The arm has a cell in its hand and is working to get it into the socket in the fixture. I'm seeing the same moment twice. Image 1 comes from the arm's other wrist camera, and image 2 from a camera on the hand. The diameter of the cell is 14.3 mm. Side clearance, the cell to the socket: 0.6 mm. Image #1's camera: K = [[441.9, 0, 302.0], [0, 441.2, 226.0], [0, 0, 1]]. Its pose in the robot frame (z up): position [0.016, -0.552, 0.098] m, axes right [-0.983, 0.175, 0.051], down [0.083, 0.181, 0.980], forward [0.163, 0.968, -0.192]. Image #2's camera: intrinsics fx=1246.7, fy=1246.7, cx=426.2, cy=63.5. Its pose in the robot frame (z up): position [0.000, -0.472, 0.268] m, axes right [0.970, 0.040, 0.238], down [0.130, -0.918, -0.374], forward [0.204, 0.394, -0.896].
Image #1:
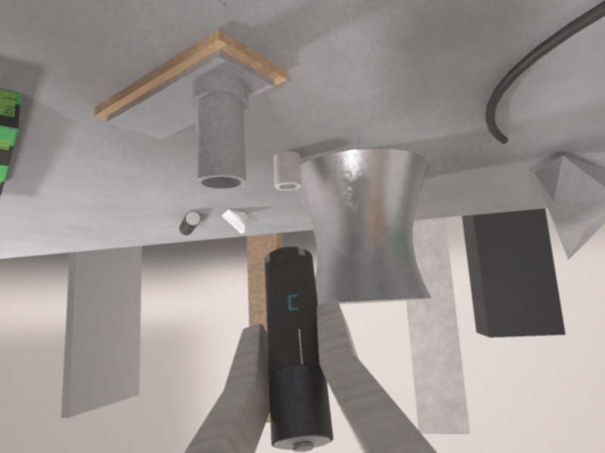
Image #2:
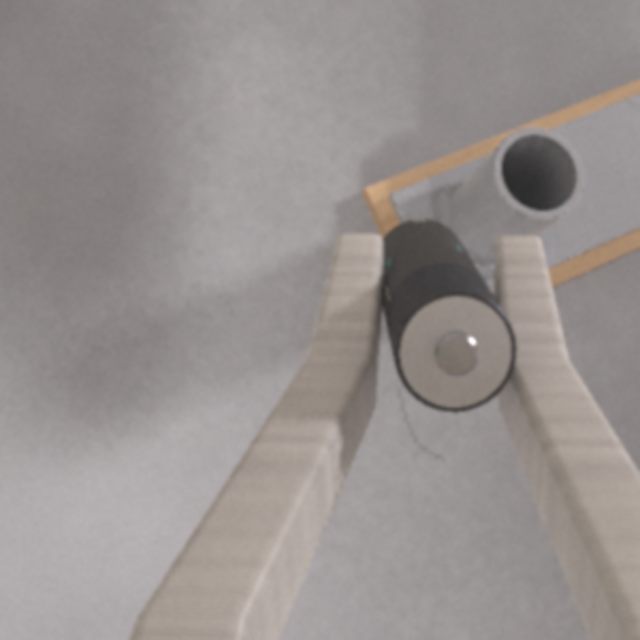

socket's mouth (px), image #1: (221, 182)
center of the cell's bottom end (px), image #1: (288, 259)
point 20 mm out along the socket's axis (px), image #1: (222, 233)
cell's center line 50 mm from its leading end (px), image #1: (302, 443)
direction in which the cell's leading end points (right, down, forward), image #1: [-0.08, -0.79, 0.61]
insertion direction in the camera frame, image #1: [-0.05, -0.98, 0.19]
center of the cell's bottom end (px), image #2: (420, 263)
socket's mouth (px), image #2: (539, 172)
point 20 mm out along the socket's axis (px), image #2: (574, 139)
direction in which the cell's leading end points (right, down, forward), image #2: [-0.09, -0.04, 1.00]
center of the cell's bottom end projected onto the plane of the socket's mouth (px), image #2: (374, 309)
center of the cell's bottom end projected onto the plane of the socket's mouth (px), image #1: (283, 146)
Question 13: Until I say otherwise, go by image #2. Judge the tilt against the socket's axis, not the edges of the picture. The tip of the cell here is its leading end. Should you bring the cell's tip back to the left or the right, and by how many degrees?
The left, 7.5°
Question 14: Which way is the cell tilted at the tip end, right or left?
Right
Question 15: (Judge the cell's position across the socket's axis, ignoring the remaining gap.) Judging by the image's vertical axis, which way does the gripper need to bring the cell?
Up
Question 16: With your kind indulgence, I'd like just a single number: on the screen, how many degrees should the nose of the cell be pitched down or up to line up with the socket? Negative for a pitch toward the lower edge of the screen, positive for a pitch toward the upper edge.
-25.1°
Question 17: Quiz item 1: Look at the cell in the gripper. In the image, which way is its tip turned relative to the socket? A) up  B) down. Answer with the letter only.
A
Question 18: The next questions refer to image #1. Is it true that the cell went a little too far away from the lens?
No
